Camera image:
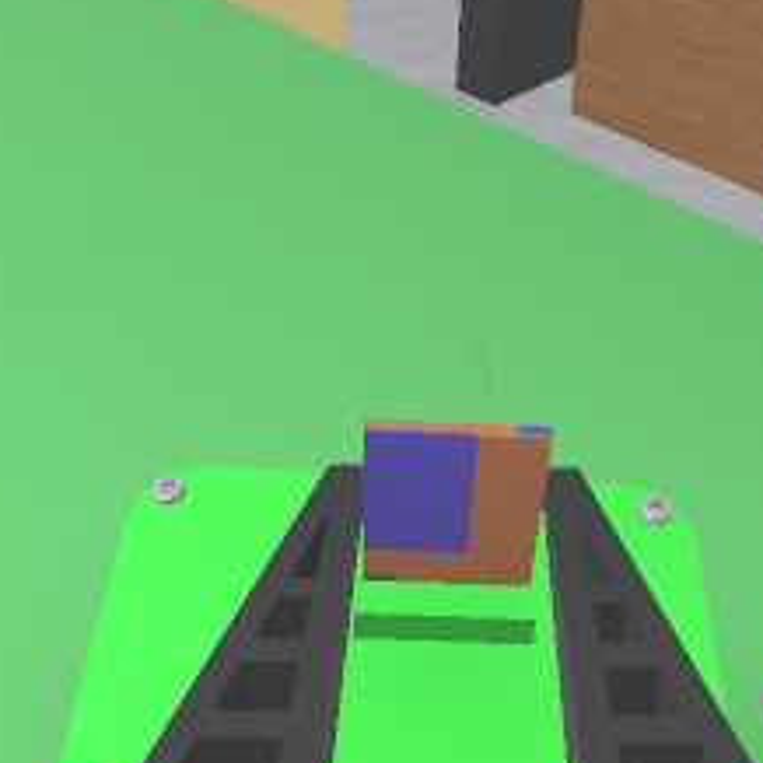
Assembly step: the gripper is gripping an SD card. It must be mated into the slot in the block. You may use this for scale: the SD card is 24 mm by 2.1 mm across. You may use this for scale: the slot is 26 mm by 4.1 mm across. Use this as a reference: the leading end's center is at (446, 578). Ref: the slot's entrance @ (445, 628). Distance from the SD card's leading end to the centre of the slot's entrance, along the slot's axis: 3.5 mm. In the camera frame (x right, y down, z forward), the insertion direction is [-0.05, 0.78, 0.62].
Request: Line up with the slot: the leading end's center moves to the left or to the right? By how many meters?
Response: 0.000 m

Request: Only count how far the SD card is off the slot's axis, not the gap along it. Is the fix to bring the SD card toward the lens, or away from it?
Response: Toward the lens, 6 mm.

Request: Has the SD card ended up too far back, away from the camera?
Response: Yes

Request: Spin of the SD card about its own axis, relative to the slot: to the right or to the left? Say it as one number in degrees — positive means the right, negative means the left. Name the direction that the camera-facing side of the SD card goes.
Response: 0.0
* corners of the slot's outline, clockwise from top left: (354, 612), (536, 619), (537, 645), (352, 637)
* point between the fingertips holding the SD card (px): (453, 481)
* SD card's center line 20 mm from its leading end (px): (453, 488)
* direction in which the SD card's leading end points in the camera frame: [-0.05, 0.78, 0.62]
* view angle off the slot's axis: 33.0°
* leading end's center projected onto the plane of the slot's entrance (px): (445, 592)
